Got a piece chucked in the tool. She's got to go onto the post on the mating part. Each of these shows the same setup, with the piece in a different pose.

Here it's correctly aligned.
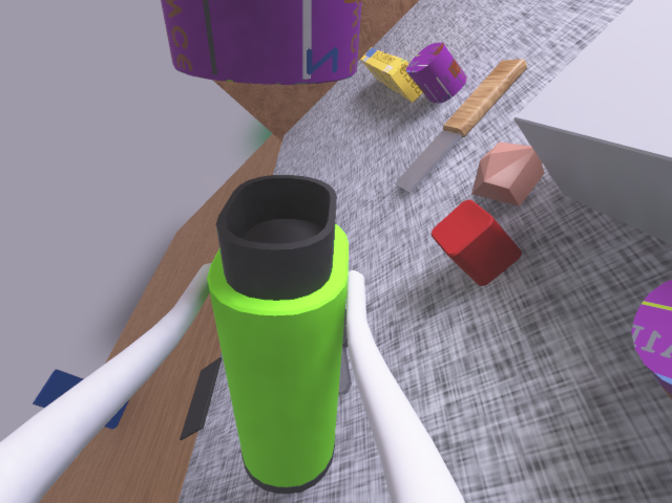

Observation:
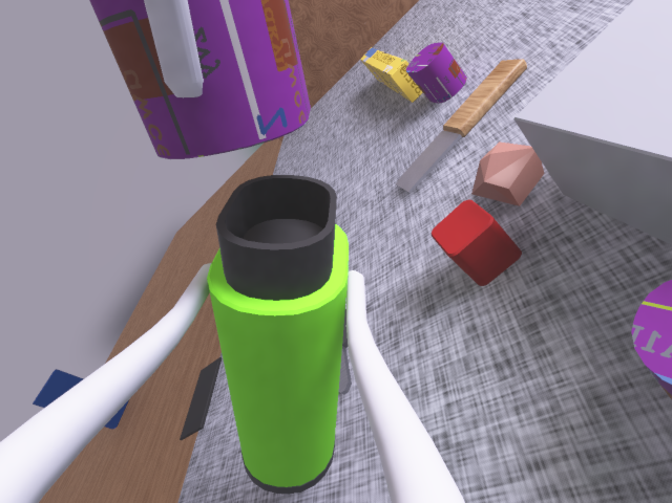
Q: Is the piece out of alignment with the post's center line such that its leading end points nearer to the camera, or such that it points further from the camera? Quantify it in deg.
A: Nearer, 7°
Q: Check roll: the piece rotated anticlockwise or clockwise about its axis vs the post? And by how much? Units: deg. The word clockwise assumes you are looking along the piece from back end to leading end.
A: Anticlockwise, 4°
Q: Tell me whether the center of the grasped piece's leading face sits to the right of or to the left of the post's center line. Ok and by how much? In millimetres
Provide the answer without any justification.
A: Left, 7.0 mm
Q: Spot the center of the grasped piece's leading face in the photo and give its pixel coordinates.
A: (240, 127)
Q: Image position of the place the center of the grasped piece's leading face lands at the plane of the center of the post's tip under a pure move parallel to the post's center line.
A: (247, 196)

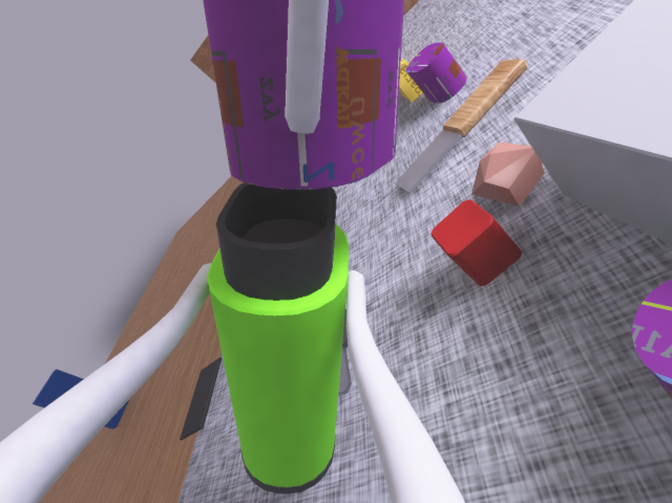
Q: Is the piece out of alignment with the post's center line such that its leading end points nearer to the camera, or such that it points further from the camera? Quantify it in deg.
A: Nearer, 7°
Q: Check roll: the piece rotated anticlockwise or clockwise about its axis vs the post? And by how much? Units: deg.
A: Clockwise, 25°
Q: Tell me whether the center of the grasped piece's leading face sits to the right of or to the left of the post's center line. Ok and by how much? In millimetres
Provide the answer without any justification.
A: Right, 7.8 mm
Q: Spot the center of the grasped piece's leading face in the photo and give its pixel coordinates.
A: (317, 160)
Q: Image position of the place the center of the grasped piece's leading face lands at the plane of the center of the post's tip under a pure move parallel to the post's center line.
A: (316, 201)

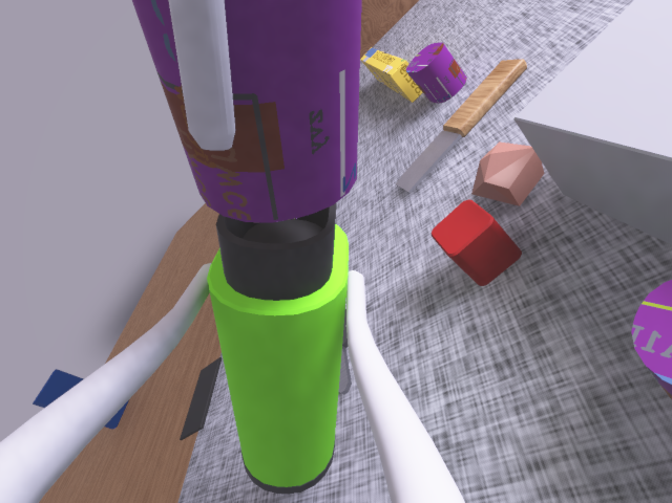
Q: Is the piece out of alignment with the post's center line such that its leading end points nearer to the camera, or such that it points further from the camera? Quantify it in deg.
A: Further, 10°
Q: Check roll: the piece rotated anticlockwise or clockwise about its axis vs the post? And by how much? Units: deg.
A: Anticlockwise, 26°
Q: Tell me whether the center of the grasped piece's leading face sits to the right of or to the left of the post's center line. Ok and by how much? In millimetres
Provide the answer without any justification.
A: Left, 1.6 mm
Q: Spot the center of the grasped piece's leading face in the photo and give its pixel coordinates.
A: (270, 158)
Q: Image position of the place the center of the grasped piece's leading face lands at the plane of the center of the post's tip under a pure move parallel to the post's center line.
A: (273, 212)

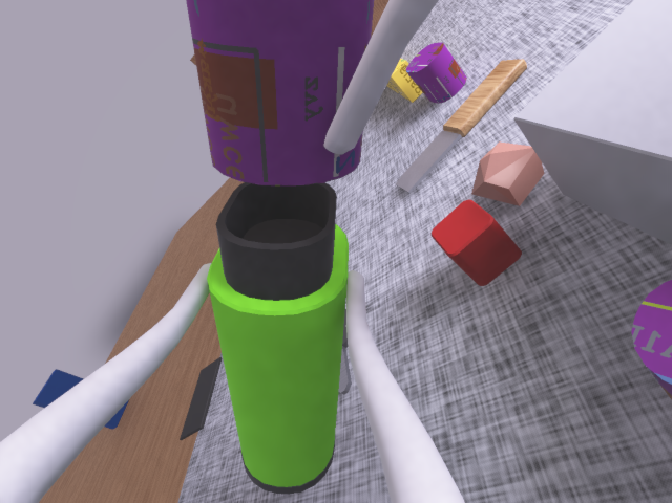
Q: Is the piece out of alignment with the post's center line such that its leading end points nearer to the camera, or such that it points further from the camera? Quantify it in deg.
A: 0°
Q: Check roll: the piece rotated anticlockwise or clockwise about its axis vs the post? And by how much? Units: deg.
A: Anticlockwise, 13°
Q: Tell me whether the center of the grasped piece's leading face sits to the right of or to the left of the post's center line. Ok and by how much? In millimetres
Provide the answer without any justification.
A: Right, 1.4 mm
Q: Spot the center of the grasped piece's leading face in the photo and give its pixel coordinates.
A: (285, 146)
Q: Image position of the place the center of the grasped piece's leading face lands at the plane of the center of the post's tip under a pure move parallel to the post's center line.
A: (287, 197)

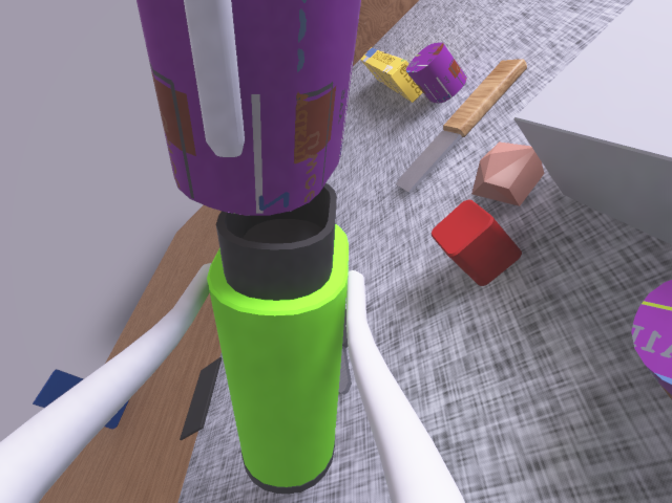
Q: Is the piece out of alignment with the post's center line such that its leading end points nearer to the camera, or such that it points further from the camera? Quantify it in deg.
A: Further, 8°
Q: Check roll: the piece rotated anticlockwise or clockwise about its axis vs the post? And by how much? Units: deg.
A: Clockwise, 15°
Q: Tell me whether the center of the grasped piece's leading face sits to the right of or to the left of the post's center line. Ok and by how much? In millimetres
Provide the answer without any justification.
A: Left, 2.9 mm
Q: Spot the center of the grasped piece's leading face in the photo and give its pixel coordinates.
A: (264, 161)
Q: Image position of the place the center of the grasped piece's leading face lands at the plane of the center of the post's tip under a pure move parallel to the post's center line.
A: (267, 200)

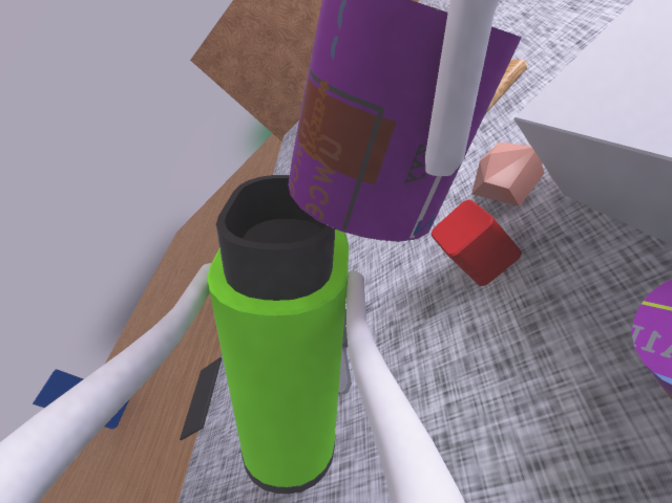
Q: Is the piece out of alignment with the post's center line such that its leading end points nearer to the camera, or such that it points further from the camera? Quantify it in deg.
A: Further, 1°
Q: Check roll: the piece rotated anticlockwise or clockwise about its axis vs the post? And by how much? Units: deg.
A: Anticlockwise, 5°
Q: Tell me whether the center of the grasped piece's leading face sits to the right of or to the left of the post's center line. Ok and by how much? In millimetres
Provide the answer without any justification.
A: Right, 16.2 mm
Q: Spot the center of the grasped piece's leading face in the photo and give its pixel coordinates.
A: (359, 186)
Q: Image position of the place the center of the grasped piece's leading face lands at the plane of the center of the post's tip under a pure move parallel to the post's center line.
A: (356, 213)

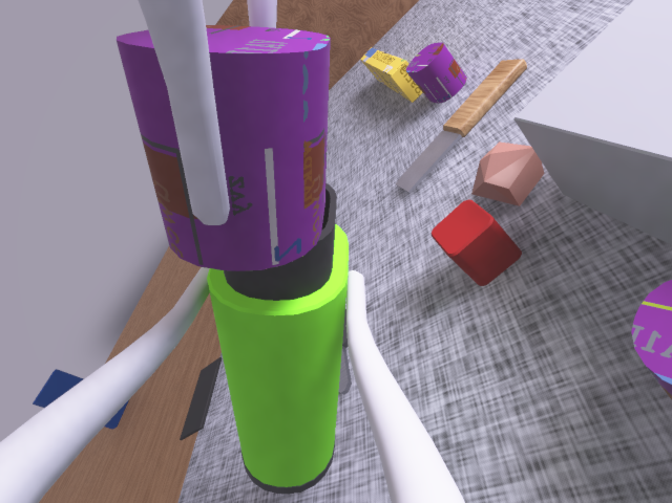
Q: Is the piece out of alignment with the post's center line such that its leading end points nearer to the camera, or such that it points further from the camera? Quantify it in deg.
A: 0°
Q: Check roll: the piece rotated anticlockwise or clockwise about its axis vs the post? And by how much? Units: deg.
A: 0°
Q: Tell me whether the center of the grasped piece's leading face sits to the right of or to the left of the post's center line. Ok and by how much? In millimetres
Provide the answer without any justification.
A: Left, 5.7 mm
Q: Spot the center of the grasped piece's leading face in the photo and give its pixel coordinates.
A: (254, 214)
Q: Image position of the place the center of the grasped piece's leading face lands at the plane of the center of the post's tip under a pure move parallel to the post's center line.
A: (254, 215)
